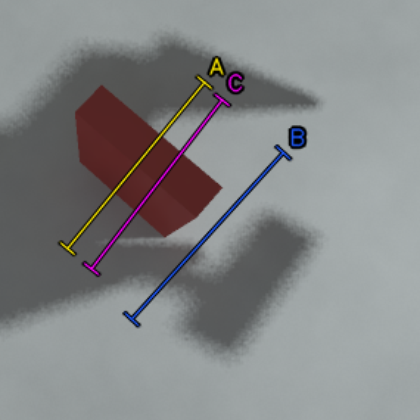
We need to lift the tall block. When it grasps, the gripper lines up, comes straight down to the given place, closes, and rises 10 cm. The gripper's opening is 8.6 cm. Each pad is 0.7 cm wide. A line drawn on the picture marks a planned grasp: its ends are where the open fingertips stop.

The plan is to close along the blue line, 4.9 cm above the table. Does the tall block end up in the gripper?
No.
